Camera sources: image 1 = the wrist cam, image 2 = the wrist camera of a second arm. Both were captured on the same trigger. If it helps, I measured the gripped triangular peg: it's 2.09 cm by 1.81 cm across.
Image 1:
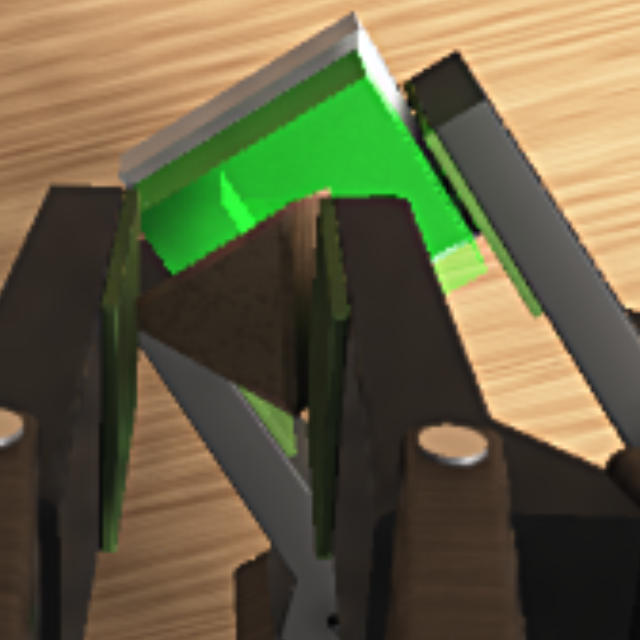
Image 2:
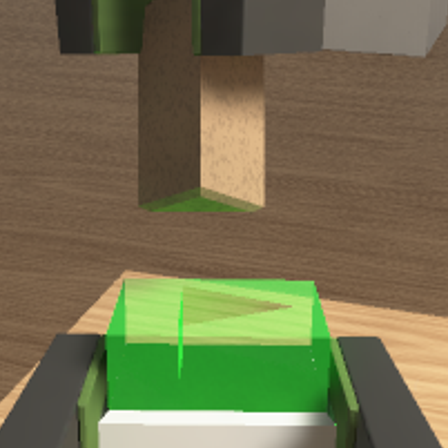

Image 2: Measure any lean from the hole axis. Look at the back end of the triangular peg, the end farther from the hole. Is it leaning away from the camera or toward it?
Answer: Away
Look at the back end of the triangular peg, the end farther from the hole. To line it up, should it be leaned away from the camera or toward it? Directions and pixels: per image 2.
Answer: Toward it
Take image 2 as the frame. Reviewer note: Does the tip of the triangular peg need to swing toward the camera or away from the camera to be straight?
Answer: The tip needs to swing 21.2° away from the camera.
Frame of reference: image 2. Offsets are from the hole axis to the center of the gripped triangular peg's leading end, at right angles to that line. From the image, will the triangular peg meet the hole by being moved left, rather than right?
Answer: No
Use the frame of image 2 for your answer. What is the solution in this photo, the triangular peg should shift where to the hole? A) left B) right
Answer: B
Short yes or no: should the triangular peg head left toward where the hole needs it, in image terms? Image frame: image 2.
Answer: No
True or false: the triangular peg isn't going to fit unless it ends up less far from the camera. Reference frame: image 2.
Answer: True
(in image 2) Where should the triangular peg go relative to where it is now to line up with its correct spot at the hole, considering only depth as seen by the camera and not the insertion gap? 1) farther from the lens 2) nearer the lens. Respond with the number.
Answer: 2
